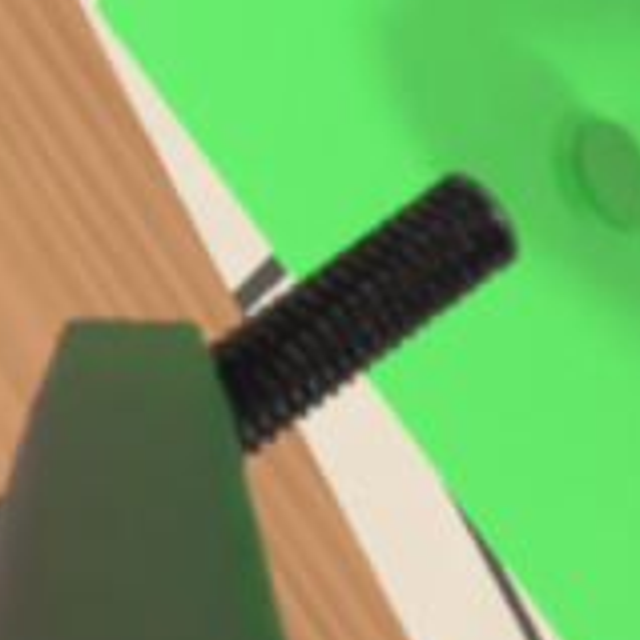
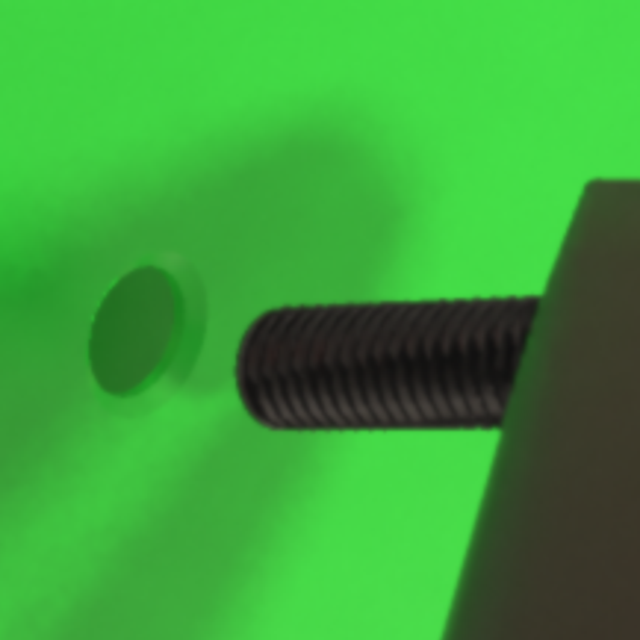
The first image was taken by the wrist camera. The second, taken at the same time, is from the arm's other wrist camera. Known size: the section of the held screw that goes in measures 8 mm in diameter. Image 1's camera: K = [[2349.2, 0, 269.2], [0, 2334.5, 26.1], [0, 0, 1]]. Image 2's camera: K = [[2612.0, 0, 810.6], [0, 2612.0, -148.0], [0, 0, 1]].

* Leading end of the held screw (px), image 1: [482, 216]
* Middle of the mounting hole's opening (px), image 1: [603, 179]
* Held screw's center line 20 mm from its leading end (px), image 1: [256, 381]
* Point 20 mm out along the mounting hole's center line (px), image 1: [378, 276]
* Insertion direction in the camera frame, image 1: [0.81, -0.29, 0.50]
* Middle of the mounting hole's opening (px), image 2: [148, 334]
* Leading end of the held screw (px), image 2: [277, 368]
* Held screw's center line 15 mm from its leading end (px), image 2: [452, 364]
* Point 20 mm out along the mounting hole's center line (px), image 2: [386, 403]
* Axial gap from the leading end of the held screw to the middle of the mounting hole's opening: 10.2 mm
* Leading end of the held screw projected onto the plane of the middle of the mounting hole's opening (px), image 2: [159, 334]
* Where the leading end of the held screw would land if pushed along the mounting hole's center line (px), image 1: [594, 169]
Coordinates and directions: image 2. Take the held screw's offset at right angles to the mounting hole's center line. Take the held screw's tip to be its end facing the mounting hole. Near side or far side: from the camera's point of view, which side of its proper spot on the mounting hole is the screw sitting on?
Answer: Far side
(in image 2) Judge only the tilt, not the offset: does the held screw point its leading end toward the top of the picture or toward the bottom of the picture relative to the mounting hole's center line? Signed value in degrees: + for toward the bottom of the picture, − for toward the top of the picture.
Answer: +12
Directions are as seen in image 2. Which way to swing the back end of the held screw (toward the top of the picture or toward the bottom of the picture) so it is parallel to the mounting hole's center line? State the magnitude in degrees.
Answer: Down, 12°
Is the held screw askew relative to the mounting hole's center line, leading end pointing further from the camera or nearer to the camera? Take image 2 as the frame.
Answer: Further
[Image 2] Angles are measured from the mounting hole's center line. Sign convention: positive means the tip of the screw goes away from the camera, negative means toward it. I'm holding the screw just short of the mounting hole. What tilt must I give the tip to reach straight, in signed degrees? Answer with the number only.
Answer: -9
